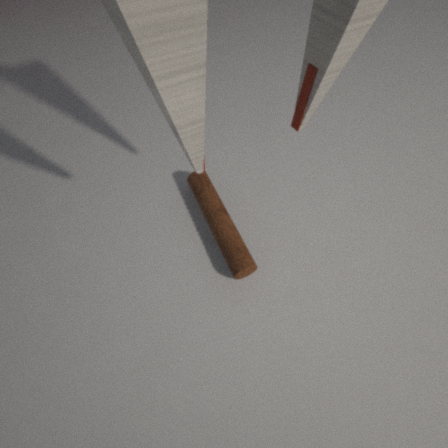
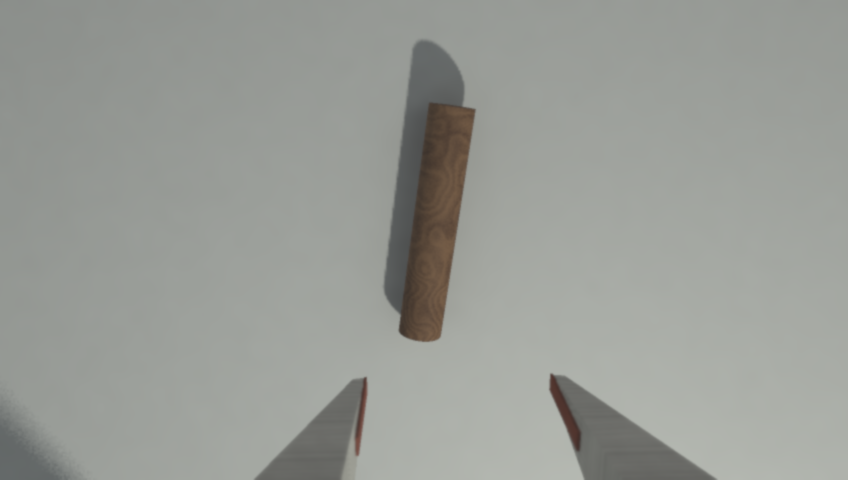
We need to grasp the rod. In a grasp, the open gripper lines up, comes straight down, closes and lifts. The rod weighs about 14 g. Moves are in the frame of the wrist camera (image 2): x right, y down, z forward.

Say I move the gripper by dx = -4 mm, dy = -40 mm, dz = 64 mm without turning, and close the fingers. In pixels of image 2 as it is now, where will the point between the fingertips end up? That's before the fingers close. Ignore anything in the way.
(436, 235)

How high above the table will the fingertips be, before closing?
23 mm

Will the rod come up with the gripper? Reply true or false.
false

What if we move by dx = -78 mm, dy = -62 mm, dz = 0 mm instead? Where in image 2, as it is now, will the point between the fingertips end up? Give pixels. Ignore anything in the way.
(169, 152)

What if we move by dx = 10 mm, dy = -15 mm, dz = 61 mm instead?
(477, 304)
